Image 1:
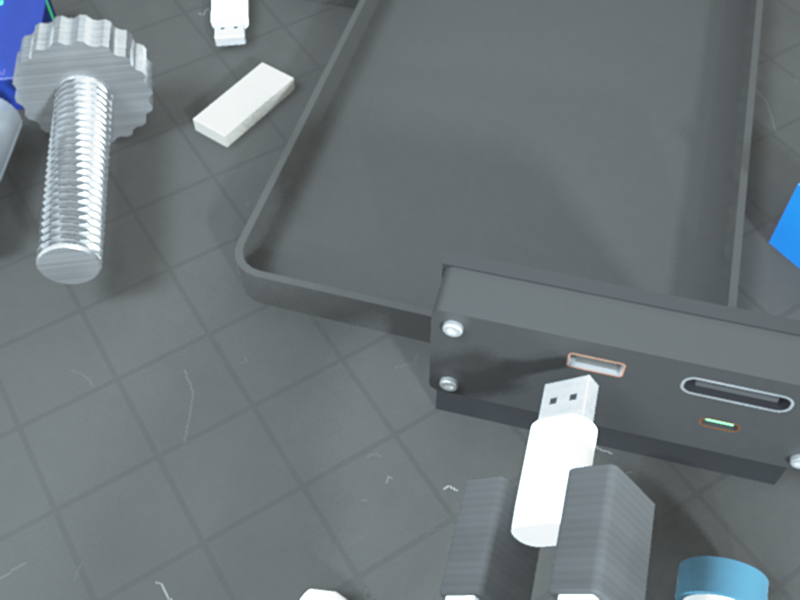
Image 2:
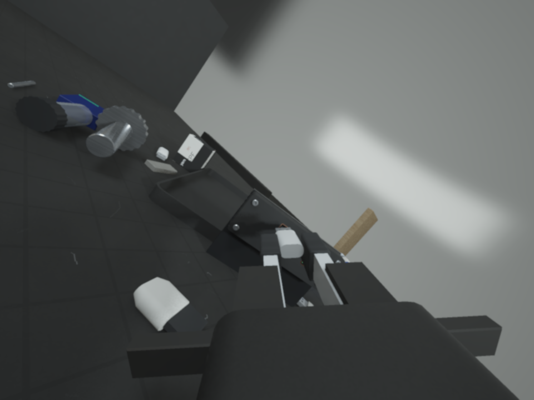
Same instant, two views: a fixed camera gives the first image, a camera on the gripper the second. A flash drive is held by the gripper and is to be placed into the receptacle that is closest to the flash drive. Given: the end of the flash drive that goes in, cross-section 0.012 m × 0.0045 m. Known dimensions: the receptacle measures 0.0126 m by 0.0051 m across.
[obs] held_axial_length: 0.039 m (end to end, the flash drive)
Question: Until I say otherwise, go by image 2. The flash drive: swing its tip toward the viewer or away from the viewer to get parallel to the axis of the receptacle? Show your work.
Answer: Tip at [282, 230]
30 mm back along its center line: [289, 245]
If it were straight, that would be at [287, 247]
The difference has a component of 1.4 px toward the viewer
At about 1.4 px/mm, that's 1.4 / 1.4 = 1.0 mm
Its tail end leans asin(1.0 / 30) = 2° that way, so its tip points away from the viewer
Answer: Toward

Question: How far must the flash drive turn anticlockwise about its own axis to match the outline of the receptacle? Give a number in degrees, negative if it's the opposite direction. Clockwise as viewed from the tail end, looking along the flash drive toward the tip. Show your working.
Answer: Across its tip, its midline runs from [275, 230] to [290, 230]
Matched to the receptacle, that would run from [276, 226] to [288, 234]
So it's rolled about 39° anticlockwise
Answer: -39

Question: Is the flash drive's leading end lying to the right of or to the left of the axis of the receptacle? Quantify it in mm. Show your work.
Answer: Tip at [282, 230], receptacle at [286, 230]
Gap along the axis ≈ 6.8 mm
Pushed straight in, it lands at [281, 227]
Its miss has a component of 3.3 px to the left
Scale that way ≈ 1.21 px/mm
Offset = 3.3 / 1.21 = 2.7 mm
Answer: 2.7 mm left

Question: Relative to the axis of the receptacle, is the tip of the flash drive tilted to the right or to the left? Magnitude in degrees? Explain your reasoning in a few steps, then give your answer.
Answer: Tip at [282, 230]
30 mm back along its center line: [289, 245]
If it were straight, that would be at [287, 247]
The difference has a component of 2.2 px to the right
At about 1.53 px/mm, that's 2.2 / 1.53 = 1.4 mm
Its tail end leans asin(1.4 / 30) = 3° that way, so its tip points to the left
Answer: 3° left

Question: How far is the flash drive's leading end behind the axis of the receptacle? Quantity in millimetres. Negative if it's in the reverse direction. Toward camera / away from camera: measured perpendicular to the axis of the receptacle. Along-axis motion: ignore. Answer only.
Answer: -3.8
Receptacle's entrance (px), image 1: [595, 364]
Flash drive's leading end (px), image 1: [571, 384]
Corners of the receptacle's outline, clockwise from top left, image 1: [570, 353], [624, 364], [620, 376], [567, 365]
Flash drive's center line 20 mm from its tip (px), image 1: [558, 457]
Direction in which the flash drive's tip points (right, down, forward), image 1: [0.25, -0.75, 0.61]
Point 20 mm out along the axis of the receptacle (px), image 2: [289, 240]
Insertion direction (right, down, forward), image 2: [-0.05, -0.23, 0.97]
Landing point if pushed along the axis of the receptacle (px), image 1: [575, 360]
